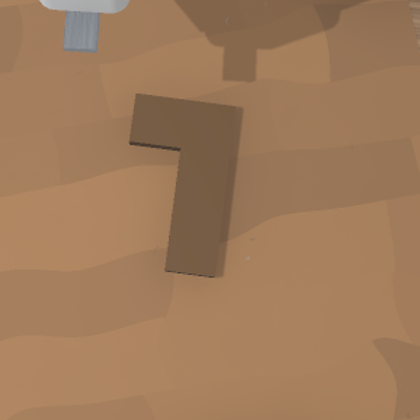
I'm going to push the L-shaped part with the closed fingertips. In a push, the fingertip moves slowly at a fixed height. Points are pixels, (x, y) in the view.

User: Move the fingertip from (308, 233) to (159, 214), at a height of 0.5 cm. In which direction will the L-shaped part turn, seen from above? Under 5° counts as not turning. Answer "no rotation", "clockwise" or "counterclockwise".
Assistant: clockwise
